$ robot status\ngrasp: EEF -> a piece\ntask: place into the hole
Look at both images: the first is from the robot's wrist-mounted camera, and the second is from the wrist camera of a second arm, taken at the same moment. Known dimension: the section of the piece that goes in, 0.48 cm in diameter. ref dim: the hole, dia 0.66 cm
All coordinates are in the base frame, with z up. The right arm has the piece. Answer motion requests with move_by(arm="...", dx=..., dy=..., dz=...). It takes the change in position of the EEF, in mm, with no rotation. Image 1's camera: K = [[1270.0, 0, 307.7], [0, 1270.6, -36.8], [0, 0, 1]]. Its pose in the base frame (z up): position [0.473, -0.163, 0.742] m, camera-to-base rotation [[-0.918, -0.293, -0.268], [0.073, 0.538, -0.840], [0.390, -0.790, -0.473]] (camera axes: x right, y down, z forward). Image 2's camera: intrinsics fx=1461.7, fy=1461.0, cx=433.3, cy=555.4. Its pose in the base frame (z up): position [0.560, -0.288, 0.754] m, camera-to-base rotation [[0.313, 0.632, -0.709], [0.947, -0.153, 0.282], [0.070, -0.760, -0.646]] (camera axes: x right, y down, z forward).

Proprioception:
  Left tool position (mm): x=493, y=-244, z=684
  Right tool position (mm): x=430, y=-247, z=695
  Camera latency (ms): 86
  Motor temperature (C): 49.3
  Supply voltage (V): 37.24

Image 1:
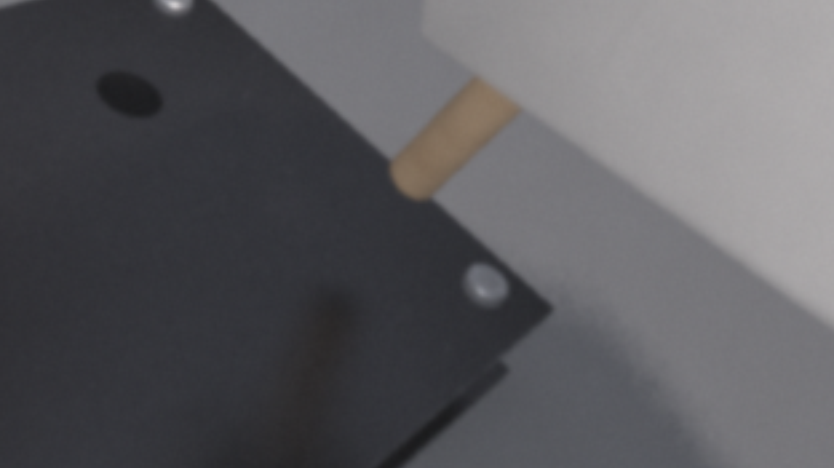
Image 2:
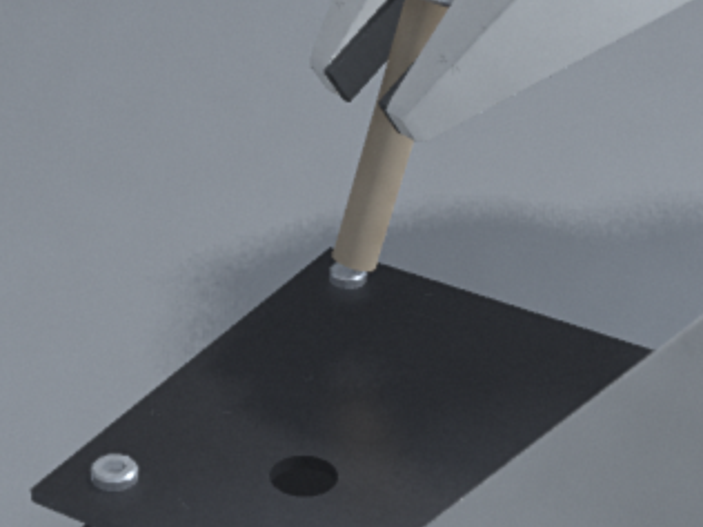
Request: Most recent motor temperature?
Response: 49.3 C
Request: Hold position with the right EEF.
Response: move_by(arm="right", dx=0, dy=0, dz=0)
